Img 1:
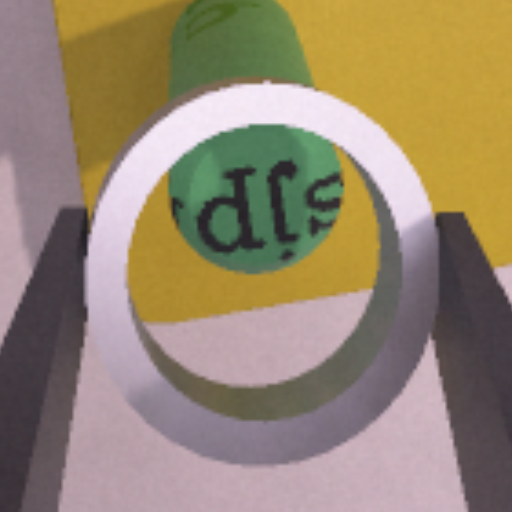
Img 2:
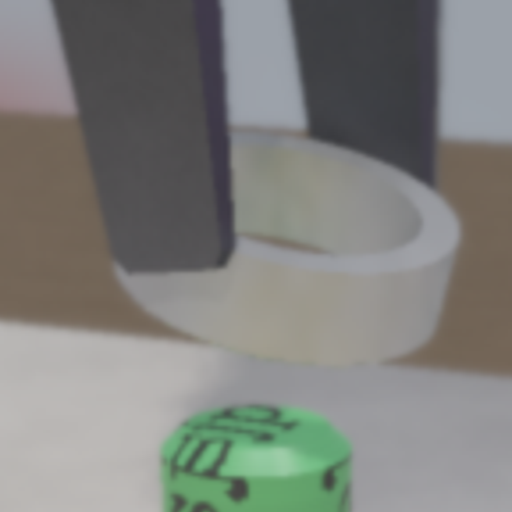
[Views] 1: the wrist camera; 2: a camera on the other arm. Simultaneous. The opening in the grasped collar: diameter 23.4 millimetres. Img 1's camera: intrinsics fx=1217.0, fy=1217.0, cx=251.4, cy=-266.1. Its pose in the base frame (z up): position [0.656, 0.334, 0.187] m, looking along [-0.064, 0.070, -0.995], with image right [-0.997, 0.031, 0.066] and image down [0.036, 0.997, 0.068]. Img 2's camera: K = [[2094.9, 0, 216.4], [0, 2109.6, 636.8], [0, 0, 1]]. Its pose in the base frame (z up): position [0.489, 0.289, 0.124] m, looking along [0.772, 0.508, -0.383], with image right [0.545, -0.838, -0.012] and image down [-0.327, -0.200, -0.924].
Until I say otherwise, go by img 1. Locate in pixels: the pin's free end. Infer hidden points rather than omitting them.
(257, 197)
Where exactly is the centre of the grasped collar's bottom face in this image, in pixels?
(253, 246)
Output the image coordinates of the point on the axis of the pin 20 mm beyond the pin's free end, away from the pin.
(274, 302)
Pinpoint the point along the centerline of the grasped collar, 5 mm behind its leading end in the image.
(260, 258)
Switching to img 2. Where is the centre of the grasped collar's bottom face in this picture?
(276, 288)
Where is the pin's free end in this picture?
(255, 426)
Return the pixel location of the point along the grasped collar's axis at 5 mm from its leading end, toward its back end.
(286, 238)
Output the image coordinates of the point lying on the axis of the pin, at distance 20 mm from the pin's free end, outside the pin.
(254, 212)
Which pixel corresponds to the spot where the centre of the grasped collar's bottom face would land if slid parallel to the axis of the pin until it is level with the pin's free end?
(276, 425)
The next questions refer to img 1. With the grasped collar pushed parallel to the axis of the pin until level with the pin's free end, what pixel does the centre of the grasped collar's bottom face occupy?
(244, 184)
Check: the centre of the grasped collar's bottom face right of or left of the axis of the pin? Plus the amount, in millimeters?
Left, 1 mm
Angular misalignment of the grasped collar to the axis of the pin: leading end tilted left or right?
Left
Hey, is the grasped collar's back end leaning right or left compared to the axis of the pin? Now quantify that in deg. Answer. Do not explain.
Right, 5°
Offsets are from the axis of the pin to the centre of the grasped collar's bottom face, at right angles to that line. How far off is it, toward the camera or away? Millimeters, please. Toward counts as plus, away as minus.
+2 mm
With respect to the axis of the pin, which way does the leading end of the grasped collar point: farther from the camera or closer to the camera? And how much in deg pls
Farther, 15°
